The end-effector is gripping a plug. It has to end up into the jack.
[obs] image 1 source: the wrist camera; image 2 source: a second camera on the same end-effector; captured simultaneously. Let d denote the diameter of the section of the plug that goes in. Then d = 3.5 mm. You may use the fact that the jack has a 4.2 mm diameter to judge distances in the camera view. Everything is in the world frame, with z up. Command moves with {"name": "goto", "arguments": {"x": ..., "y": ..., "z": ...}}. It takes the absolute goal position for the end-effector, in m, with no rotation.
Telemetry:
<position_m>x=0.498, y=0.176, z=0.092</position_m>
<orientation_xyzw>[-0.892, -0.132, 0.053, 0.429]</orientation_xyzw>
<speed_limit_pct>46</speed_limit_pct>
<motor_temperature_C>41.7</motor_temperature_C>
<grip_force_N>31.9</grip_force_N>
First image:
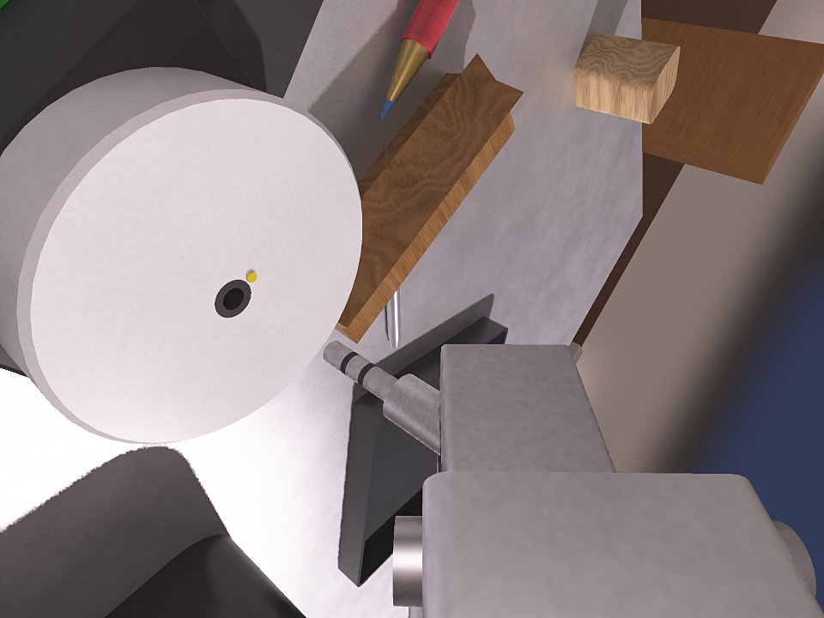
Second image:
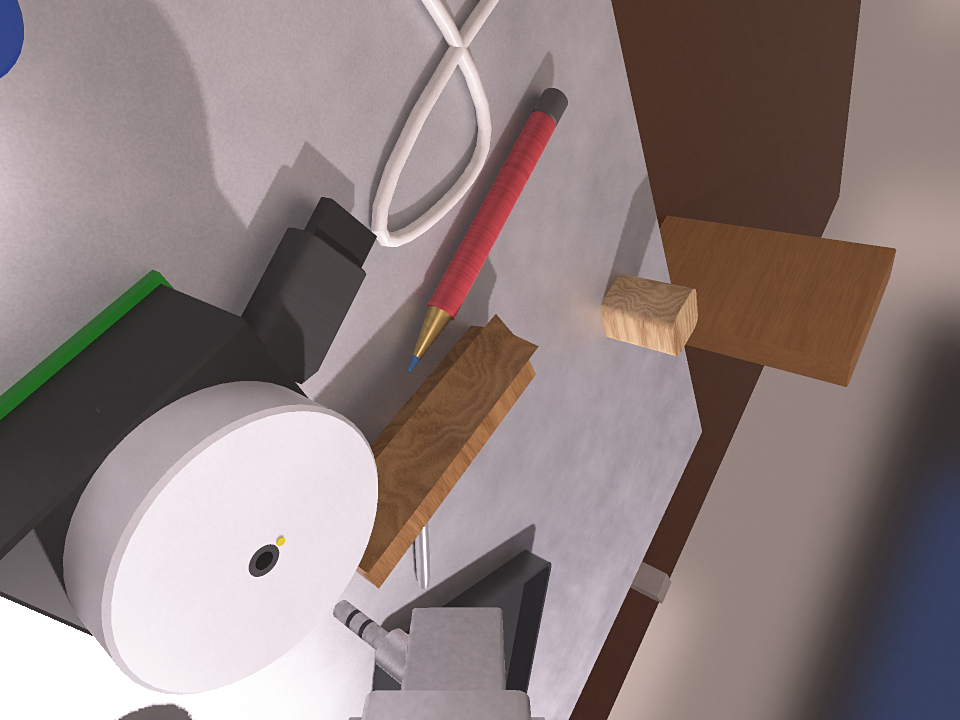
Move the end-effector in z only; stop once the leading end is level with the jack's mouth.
{"name": "goto", "arguments": {"x": 0.498, "y": 0.176, "z": 0.067}}

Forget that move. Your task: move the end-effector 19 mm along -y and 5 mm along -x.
{"name": "goto", "arguments": {"x": 0.493, "y": 0.157, "z": 0.092}}
